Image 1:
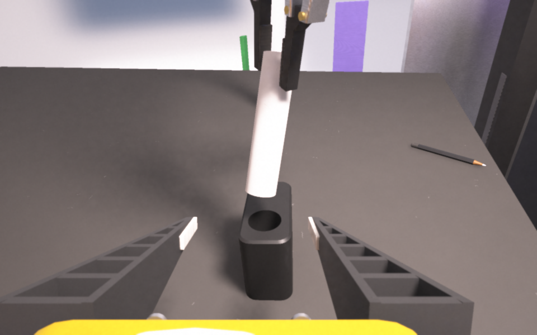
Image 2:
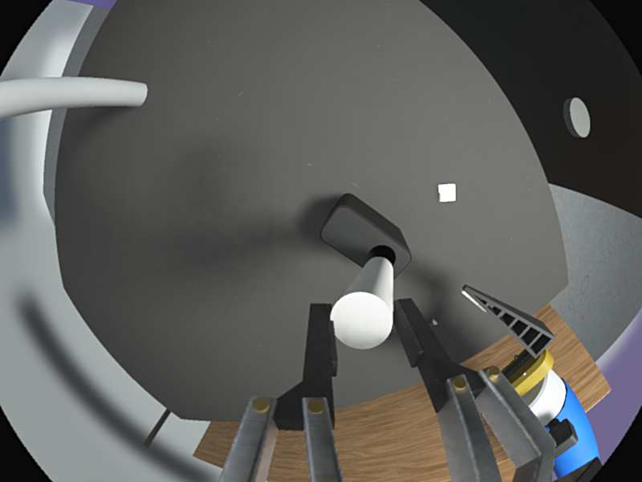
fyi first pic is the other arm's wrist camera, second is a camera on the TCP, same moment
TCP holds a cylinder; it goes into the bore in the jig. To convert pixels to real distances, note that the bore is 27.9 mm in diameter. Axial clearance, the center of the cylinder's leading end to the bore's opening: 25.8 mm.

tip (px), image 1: (260, 191)
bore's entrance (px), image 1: (264, 220)
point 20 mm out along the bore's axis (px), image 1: (263, 200)
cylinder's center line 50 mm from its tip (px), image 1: (269, 130)
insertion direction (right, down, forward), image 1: [0.05, 0.87, 0.48]
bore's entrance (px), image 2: (381, 258)
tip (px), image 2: (378, 271)
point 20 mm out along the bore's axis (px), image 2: (383, 268)
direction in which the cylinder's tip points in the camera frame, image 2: [0.31, -0.06, 0.95]
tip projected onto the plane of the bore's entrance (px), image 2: (377, 257)
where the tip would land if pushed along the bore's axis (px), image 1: (262, 217)

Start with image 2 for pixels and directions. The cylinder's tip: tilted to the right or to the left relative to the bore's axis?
right

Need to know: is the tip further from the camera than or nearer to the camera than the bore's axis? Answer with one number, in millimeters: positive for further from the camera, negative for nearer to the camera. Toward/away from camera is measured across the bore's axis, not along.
-1

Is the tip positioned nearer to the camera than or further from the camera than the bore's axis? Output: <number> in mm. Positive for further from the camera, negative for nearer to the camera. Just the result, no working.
-1

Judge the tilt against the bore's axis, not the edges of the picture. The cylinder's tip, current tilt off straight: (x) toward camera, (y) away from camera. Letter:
y

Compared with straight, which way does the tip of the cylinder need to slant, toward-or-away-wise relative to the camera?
Toward the camera

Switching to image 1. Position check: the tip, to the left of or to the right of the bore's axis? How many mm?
left, 2 mm

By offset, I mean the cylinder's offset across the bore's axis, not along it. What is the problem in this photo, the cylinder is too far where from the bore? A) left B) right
A

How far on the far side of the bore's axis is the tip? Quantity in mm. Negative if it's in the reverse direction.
4

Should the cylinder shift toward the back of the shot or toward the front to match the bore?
Toward the front

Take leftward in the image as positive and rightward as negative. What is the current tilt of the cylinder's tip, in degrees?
12.1°

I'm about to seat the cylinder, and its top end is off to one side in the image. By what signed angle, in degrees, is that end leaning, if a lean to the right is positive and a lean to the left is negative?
12.1°
